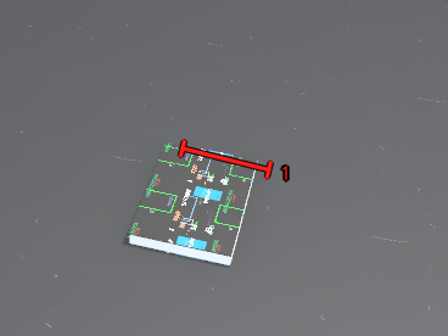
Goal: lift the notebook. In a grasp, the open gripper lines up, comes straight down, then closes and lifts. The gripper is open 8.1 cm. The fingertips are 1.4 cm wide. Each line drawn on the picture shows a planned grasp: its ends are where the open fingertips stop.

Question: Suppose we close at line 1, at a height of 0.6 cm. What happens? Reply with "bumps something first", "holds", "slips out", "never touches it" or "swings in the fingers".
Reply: bumps something first
